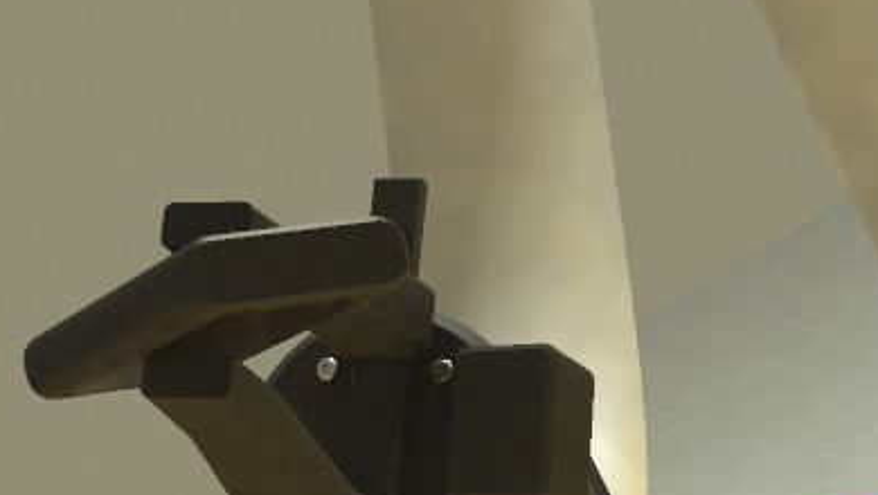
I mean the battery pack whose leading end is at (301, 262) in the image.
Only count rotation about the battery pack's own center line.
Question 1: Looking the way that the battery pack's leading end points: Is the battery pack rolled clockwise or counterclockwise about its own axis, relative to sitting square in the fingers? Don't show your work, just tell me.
Clockwise
